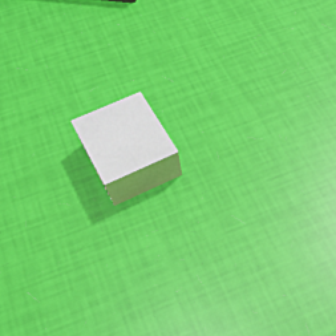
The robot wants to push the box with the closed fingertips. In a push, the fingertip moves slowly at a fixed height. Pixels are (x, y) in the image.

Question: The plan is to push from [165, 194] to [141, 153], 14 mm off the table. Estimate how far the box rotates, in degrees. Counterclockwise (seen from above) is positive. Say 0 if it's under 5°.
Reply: 7
